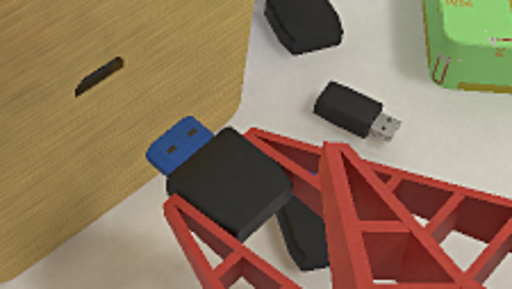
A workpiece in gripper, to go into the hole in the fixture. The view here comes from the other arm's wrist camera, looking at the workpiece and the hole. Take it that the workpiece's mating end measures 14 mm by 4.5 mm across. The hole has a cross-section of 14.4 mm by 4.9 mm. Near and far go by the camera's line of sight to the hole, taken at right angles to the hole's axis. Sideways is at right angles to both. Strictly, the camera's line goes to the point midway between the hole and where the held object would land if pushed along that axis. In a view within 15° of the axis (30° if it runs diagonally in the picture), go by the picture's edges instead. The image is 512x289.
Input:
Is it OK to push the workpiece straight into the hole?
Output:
No. Turn the workpiece 6.8 degrees clockwise, as seen from its back end. Shift the workpiece 0.5 mm toward the top of the picture and 6.5 mm toward the viewer. Then slide it straight in.
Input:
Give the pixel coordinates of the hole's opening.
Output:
(100,75)
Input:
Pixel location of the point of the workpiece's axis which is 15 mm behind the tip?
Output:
(217,176)
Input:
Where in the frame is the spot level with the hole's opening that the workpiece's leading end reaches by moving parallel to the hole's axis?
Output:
(109,86)
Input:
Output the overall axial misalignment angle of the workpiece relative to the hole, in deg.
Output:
1.0 degrees
